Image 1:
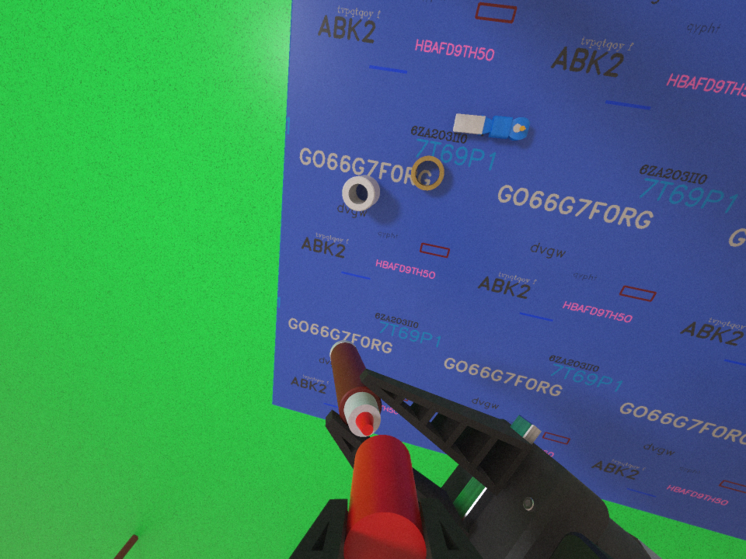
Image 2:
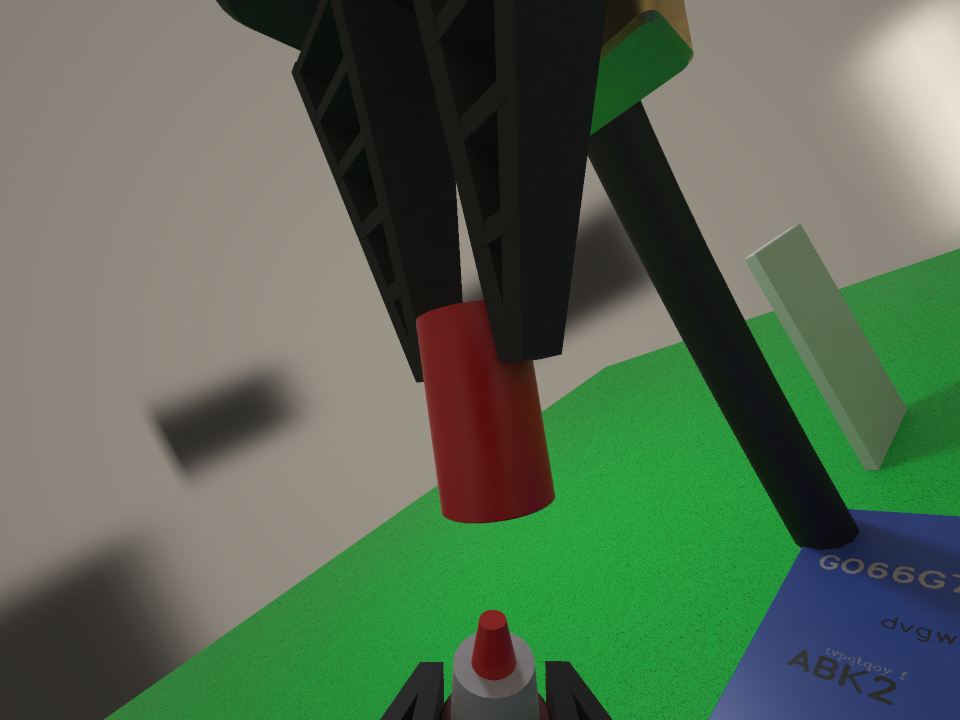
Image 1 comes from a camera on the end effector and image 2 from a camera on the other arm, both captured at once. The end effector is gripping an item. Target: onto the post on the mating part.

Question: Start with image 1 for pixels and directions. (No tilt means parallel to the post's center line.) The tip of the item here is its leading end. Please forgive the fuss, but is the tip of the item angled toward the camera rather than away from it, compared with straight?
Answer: No
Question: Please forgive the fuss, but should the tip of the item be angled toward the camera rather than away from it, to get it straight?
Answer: Yes
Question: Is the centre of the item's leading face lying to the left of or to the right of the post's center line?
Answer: Right
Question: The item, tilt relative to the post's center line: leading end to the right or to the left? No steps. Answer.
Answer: Right
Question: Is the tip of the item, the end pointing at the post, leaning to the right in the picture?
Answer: Yes
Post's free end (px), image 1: x=367, y=430
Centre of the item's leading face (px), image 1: x=382, y=461
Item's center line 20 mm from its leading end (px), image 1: x=383, y=512
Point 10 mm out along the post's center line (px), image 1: x=372, y=445
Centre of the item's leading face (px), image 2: x=498, y=503
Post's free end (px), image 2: x=492, y=619
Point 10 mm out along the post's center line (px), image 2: x=491, y=560
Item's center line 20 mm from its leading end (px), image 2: x=479, y=377
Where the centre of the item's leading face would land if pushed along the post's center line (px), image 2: x=501, y=623
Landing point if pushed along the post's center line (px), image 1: x=371, y=428
